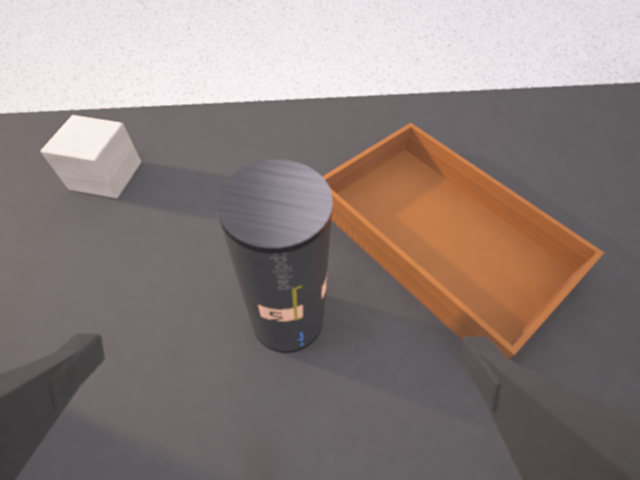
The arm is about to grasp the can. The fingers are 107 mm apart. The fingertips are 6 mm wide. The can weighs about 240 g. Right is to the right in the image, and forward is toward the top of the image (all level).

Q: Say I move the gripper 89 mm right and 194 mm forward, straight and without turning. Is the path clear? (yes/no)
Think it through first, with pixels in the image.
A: Path of the gripper's tip: (284, 348) to (451, 28)
Height above the table: 156 mm to 156 mm
Nothing is in the way.
Answer: yes
